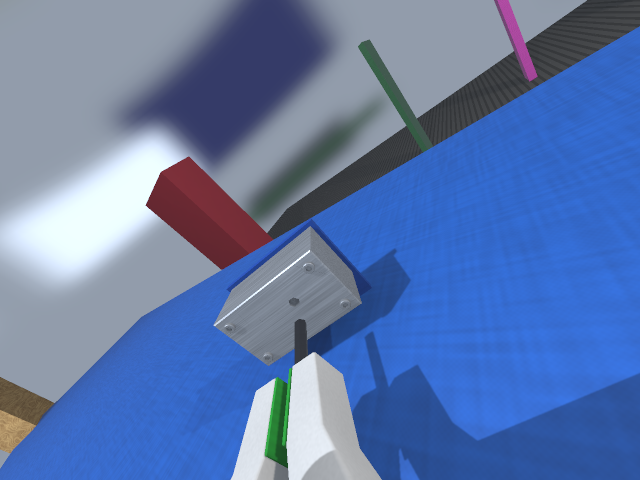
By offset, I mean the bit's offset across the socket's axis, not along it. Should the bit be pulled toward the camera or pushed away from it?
pulled
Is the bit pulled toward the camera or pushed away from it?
pushed
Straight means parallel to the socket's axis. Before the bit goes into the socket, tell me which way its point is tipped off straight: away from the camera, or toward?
Toward
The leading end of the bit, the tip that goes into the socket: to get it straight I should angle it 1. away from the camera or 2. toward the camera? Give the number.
1
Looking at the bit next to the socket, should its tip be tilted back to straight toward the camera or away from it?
Its tip should be tilted back away from the camera.
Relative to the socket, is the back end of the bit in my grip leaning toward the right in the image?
Yes
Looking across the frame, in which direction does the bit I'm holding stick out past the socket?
To the right.
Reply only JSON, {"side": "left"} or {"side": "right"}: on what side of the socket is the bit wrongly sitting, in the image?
{"side": "right"}
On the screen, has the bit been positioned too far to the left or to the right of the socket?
It has been positioned too far to the right.
